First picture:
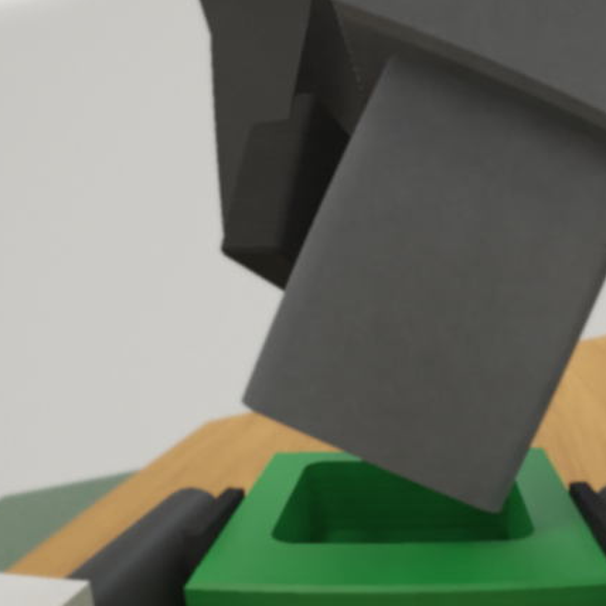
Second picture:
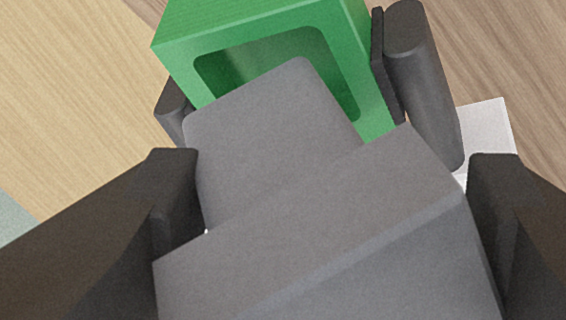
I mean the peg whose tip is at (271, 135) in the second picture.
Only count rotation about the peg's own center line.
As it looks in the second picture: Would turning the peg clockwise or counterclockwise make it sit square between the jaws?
clockwise
